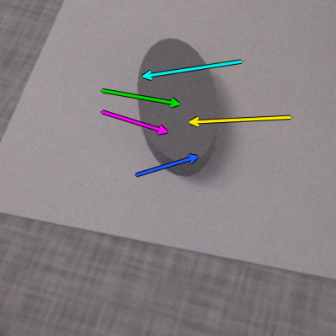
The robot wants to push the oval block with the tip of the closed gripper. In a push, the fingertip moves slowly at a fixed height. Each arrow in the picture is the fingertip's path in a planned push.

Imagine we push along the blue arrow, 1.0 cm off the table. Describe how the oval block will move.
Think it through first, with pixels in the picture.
The push goes from [136, 174] to [196, 156].
In the picture, it goes mostly right.
The center of mass is at [177, 103].
The push's line passes below the center of mass.
Pushing right, below the center of mass, turns it counterclockwise.
Answer: It slides, and turns counterclockwise by about 30° (seen from above).
